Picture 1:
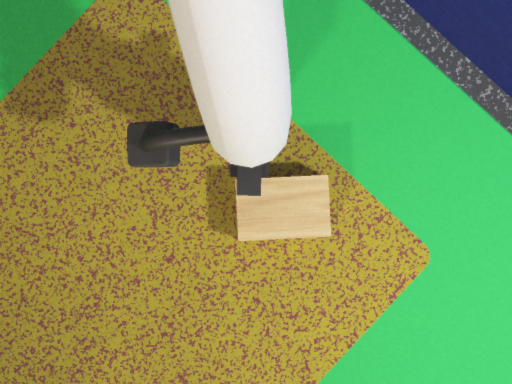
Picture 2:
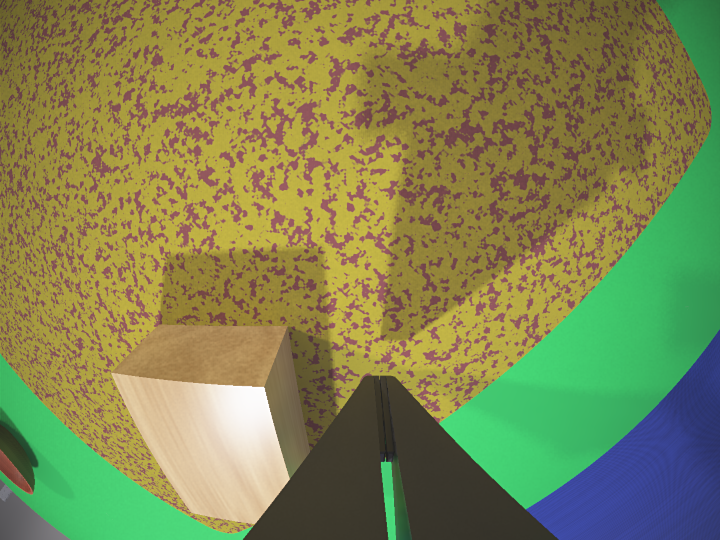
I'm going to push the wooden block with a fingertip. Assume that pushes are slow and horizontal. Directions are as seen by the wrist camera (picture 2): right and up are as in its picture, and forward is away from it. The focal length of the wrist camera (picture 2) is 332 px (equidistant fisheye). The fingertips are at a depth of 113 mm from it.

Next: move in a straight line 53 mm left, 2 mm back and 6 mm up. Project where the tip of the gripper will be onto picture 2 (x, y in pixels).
[232, 360]

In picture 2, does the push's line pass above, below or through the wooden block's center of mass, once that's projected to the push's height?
Above it

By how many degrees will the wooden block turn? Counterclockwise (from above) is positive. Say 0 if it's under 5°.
28
